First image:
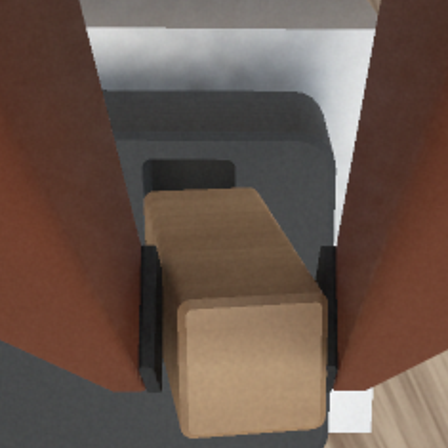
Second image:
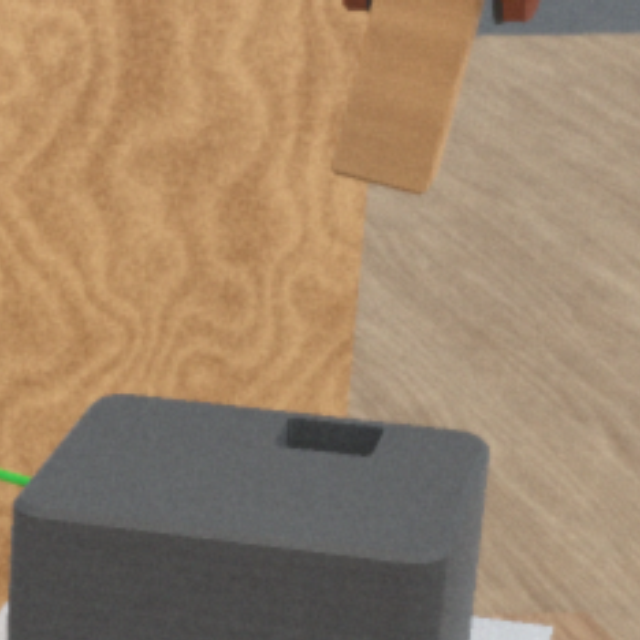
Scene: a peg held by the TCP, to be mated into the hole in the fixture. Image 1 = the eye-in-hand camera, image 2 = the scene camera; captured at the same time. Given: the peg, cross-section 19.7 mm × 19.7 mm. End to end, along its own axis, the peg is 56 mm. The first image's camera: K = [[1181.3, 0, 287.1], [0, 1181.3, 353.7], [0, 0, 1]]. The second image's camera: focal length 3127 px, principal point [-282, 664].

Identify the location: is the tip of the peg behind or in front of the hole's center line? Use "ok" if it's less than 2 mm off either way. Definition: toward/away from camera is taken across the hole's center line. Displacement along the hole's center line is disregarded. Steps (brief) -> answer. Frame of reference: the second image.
The second image: tip at [382, 175], hole at [329, 436]
The first image: tip at [202, 243], hole at [189, 204]
Let g be the gap along the axis, d the offset away from the second image's camera, and s the offset to the right in the second image
s ≈ 6.1 mm
In the second image it looks 53.0 mm out along the axis: 0.95 g + 0.31 d = 53.0
In the first image it looks 6.1 mm out along the axis: 0.28 g - 0.91 d - 0.3 s = 6.1
Solving: g = 53.3 mm, d = 7.7 mm
Answer: Behind

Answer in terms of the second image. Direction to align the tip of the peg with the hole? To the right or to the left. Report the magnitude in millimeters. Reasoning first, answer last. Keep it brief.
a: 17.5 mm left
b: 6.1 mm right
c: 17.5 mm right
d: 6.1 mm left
Tip at [382, 175], hole at [329, 436]
Gap along the axis ≈ 53.1 mm
Pushed straight in, it lands at [360, 427]
Its miss has a component of 29.9 px to the right
Scale that way ≈ 4.93 px/mm
Offset = 29.9 / 4.93 = 6.1 mm
Answer: d

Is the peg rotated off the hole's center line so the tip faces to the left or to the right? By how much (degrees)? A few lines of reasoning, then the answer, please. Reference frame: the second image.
Tip at [382, 175]
30 mm back along its center line: [421, 29]
If it were straight, that would be at [396, 25]
The difference has a component of 25.4 px to the right
At about 5.18 px/mm, that's 25.4 / 5.18 = 4.9 mm
Its tail end leans asin(4.9 / 30) = 9° that way, so its tip points to the left
Answer: Left, 9 deg

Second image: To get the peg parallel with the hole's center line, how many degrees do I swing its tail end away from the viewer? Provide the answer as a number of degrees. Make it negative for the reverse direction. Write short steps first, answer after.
If it were straight, the peg would be seen about 77° from end-on
It's seen about 76° from end-on
Its tail end leans 77 - 76 = 1° toward the viewer, so its tip points away from the viewer
Answer: +1

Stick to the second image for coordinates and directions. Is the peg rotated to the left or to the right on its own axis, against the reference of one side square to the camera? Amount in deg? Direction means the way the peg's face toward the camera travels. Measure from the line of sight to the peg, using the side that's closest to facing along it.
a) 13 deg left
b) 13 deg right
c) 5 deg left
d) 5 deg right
c

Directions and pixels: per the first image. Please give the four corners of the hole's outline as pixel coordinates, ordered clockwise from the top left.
[141, 159], [235, 159], [236, 249], [145, 248]

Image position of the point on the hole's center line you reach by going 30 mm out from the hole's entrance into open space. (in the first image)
[181, 248]

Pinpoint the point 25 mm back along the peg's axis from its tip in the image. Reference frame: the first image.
[222, 291]

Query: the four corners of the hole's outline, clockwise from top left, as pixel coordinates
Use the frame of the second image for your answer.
[289, 417], [385, 427], [371, 457], [271, 445]

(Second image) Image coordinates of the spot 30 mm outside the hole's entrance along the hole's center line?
[341, 295]

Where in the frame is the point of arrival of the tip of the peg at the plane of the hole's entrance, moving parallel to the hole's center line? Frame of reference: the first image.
[212, 166]

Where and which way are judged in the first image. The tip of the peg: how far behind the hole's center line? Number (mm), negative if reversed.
-9.3
